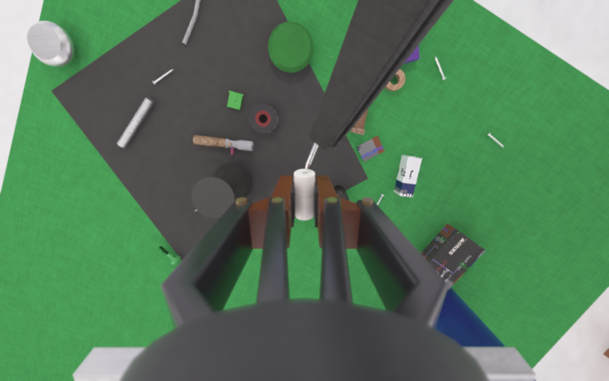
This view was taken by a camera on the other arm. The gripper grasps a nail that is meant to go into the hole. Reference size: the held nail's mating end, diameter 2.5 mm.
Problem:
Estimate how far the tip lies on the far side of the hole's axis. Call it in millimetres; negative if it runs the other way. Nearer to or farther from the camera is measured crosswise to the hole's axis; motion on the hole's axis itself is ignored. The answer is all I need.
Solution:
-1.8
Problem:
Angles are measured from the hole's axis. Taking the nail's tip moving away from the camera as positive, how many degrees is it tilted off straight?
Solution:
-12°
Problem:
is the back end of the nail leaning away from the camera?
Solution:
yes
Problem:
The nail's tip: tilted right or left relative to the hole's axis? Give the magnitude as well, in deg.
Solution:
22° left
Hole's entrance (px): [304, 172]
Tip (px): [305, 170]
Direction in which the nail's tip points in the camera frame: [-0.38, 0.89, 0.25]
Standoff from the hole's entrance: 1.7 mm
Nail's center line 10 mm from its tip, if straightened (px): [305, 152]
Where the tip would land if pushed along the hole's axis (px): [305, 173]
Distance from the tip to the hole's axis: 1.9 mm
